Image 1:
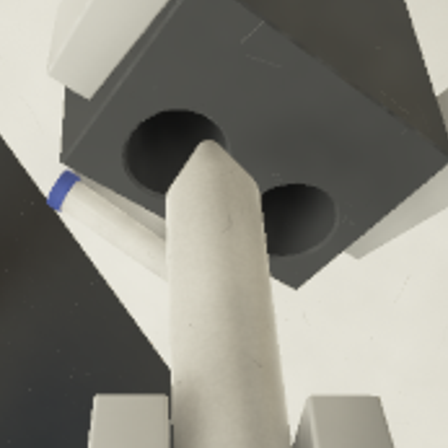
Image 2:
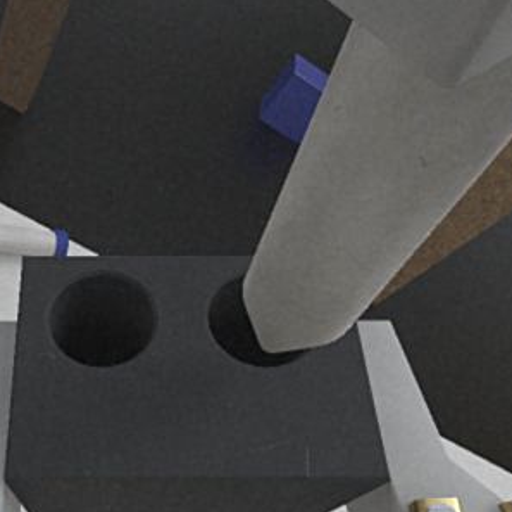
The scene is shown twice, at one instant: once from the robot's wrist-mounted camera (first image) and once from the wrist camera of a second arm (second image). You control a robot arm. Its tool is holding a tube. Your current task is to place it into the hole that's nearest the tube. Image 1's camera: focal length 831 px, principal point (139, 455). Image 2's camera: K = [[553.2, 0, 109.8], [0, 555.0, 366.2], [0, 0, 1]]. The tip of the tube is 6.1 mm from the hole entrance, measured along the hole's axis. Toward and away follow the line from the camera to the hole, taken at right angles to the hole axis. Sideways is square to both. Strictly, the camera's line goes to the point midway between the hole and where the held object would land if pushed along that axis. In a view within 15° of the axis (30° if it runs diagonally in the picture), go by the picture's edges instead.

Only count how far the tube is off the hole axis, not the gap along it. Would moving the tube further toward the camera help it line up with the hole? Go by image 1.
No

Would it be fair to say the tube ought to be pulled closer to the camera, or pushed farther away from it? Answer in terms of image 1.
pushed

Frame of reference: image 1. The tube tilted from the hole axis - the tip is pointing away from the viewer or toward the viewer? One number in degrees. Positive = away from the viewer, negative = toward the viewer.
1
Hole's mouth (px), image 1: (176, 157)
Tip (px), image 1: (208, 149)
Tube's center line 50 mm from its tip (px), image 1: (225, 368)
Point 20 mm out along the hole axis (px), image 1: (179, 231)
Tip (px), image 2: (271, 341)
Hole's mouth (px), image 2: (261, 317)
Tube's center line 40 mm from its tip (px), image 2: (384, 156)
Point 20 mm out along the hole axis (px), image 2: (294, 248)
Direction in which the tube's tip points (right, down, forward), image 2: [-0.01, 0.41, 0.91]
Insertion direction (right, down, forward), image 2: [0.00, 0.42, 0.91]
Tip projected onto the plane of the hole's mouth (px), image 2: (262, 358)
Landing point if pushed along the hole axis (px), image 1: (206, 128)
